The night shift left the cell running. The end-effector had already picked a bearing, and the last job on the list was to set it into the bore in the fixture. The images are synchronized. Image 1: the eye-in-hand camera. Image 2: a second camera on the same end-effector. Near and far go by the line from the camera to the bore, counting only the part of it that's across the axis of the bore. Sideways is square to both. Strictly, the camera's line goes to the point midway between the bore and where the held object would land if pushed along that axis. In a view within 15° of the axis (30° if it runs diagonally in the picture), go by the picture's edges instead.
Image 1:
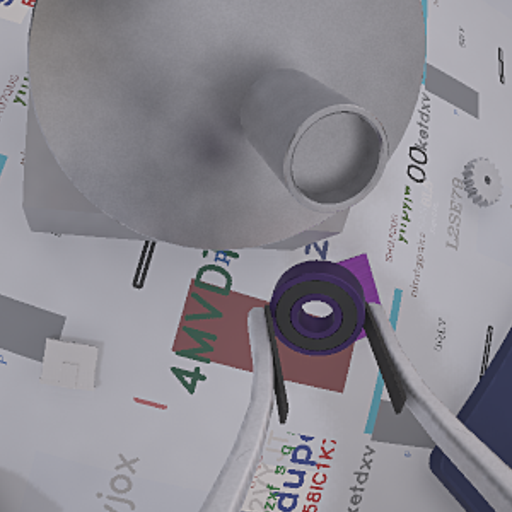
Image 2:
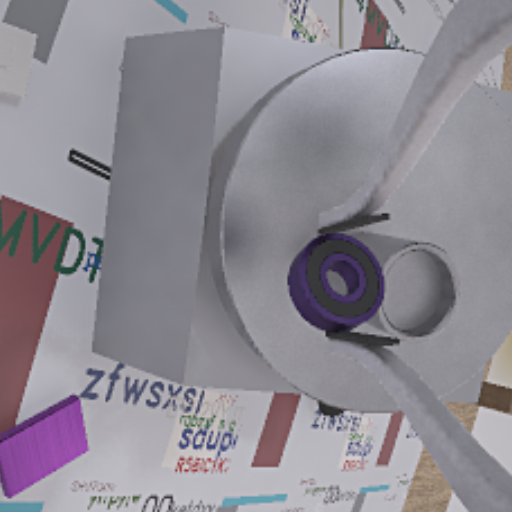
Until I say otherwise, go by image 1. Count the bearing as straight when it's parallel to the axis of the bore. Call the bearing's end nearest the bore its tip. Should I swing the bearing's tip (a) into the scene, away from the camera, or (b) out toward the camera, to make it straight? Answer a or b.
b
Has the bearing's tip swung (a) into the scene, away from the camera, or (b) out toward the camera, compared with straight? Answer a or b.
a
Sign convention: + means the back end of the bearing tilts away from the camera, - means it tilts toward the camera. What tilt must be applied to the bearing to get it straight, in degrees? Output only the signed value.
+23
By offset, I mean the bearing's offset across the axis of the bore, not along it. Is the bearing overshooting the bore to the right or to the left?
left
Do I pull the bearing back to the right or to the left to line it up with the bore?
right
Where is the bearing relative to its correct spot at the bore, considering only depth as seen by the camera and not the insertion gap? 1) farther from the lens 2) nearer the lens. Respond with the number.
1
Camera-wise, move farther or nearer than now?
Nearer
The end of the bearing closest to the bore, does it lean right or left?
It leans right.
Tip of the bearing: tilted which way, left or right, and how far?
16° to the right
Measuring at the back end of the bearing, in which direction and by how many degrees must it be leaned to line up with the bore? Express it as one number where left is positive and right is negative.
-16°
